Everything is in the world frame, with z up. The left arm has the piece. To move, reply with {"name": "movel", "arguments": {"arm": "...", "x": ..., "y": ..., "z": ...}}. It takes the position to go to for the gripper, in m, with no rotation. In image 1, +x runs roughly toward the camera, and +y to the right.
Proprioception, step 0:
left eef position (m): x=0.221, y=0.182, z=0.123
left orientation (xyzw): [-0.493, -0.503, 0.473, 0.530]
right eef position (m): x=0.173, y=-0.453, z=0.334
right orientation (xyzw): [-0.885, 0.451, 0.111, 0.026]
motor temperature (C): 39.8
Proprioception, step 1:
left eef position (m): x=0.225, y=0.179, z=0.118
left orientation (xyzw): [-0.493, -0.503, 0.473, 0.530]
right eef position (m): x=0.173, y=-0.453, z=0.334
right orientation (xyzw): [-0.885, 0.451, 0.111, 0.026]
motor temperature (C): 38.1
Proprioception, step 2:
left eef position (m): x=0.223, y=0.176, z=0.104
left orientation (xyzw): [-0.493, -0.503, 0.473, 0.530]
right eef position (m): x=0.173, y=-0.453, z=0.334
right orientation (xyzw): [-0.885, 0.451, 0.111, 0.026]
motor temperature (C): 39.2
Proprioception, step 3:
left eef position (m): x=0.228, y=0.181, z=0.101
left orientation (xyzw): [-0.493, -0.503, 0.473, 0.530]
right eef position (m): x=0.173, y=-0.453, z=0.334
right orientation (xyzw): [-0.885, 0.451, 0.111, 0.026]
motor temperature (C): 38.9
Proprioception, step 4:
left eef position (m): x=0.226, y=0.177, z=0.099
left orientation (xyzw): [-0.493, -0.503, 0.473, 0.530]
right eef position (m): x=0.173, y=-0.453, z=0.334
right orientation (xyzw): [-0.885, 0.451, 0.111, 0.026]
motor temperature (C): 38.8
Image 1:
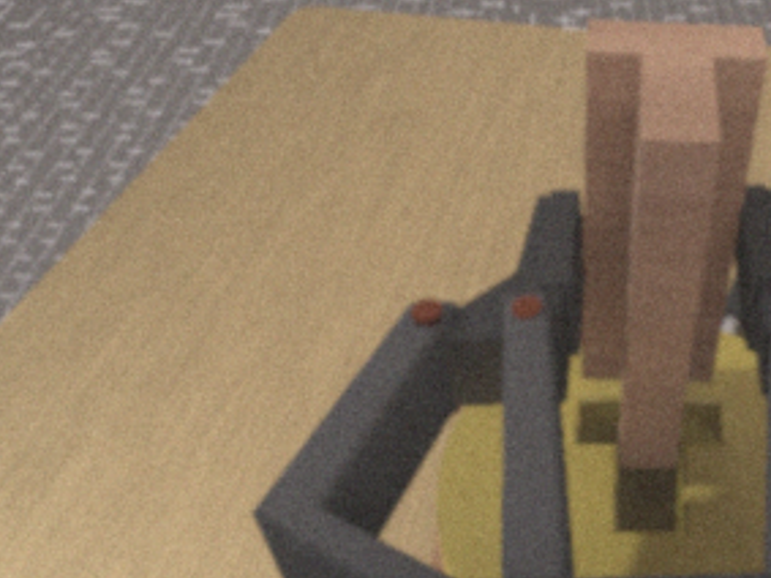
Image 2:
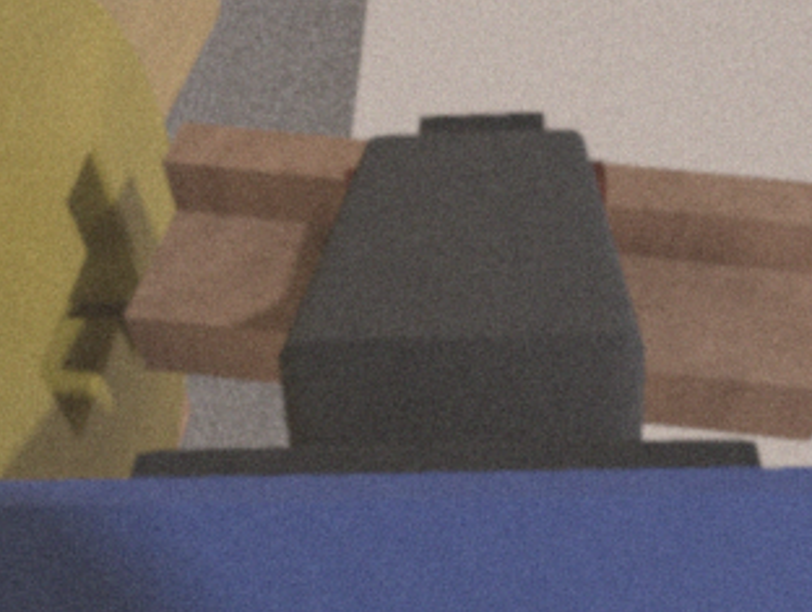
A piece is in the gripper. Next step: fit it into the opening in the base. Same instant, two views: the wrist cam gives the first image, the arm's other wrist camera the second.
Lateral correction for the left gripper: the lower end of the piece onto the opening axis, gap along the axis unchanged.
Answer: {"name": "movel", "arguments": {"arm": "left", "x": 0.233, "y": 0.178, "z": 0.099}}
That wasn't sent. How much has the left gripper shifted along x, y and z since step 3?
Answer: x=-0.002, y=-0.004, z=-0.002
